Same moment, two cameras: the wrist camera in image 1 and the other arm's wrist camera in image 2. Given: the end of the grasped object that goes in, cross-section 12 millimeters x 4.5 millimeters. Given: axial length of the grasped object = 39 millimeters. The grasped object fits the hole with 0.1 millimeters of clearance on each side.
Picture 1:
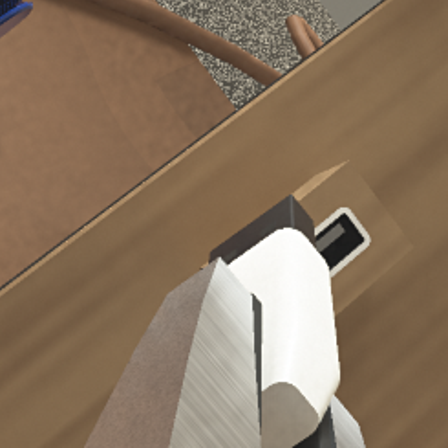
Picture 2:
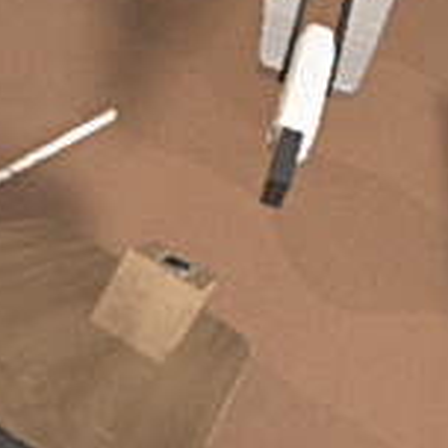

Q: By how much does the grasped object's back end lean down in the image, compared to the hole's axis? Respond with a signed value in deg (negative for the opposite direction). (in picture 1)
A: 24
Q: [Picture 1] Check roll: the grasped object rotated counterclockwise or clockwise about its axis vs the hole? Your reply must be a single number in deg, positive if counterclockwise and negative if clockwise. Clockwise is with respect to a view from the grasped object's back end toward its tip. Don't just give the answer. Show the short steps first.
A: Across its tip, its midline runs from (220, 266) to (303, 207)
Matched to the hole, that would run from (218, 264) to (304, 209)
So it's rolled about 3° counterclockwise
So: 3
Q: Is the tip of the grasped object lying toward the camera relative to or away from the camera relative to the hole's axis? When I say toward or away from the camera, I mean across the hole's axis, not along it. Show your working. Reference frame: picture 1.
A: Picture 1: tip at (261, 236), hole at (321, 254)
Picture 2: tip at (274, 193), hole at (177, 263)
Let g be the gap along the axis, d the offset away from picture 1's camera, and s the offset downward in picture 1
s ≈ -4.0 mm
In picture 1 it looks -6.3 mm out along the axis: 0.32 g + 0.95 d + 0.04 s = -6.3
In picture 2 it looks 21.2 mm out along the axis: 0.98 g - 0.15 d + 0.08 s = 21.2
Solving: g = 19.9 mm, d = -13.2 mm
So: toward
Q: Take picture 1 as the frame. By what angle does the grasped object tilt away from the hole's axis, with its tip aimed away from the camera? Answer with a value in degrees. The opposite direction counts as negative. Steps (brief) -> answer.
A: Tip at (261, 236)
10 mm back along its center line: (261, 275)
If it were straight, that would be at (286, 228)
The difference has a component of 32.6 px toward the camera
At about 8.93 px/mm, that's 32.6 / 8.93 = 3.7 mm
Its back end leans asin(3.7 / 10) = 22° that way, so its tip points away from the camera
So: 22
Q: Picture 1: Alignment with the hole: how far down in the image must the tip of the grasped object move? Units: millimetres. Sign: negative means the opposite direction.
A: 4.0
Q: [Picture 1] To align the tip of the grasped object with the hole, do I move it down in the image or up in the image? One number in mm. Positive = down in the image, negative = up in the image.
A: 4.0
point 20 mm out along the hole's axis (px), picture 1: (375, 240)
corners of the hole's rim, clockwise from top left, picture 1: (276, 268), (344, 211), (365, 240), (298, 297)
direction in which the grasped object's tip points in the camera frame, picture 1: [0.00, -0.23, 0.97]
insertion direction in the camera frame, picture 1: [-0.27, 0.27, 0.92]
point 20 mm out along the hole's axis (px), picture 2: (230, 169)
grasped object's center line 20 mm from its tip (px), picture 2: (297, 111)
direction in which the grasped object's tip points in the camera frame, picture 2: [-0.36, 0.88, -0.32]
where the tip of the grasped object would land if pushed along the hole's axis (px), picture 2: (224, 280)
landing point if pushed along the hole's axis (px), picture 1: (220, 250)
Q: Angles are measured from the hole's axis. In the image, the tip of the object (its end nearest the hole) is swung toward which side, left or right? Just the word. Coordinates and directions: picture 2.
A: right
